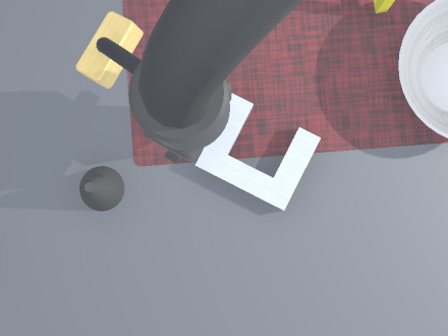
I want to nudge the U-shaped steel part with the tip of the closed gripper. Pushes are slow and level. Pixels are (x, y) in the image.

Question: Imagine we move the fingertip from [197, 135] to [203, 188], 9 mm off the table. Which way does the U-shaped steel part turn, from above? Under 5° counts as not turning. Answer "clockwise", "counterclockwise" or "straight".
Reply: counterclockwise
